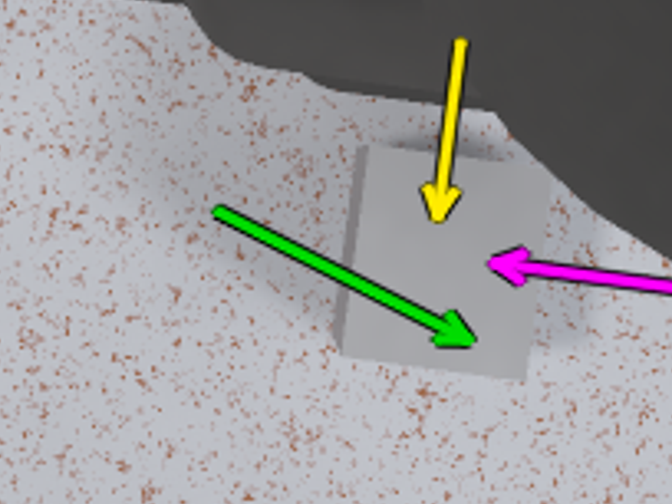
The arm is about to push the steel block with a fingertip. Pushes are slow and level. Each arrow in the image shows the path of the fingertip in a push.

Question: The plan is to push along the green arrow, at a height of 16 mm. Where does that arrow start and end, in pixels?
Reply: From (218, 211) to (467, 339)

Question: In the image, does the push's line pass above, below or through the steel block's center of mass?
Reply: Below it

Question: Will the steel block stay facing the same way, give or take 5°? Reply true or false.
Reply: false
